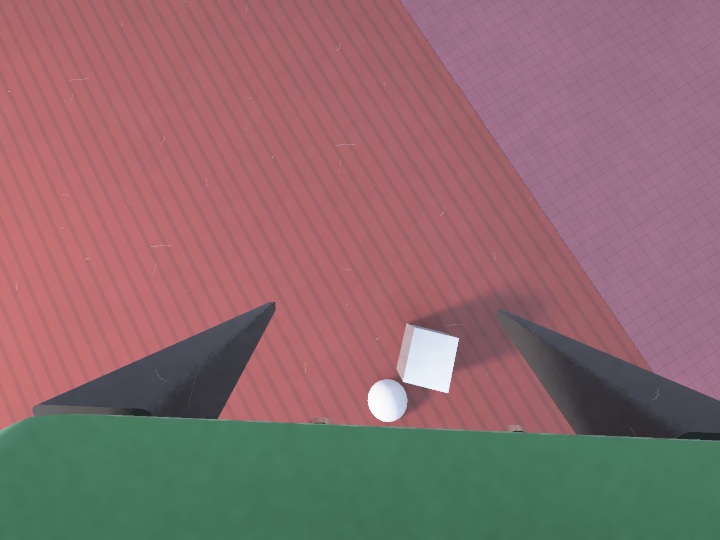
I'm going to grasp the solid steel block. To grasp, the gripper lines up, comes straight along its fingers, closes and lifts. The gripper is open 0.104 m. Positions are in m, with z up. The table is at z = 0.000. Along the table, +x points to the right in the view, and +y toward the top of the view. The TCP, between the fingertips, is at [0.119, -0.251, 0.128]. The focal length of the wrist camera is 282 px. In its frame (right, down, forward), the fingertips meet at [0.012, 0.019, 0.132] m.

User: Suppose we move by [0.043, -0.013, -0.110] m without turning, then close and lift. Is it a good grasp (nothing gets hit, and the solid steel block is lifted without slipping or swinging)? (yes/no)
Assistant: yes
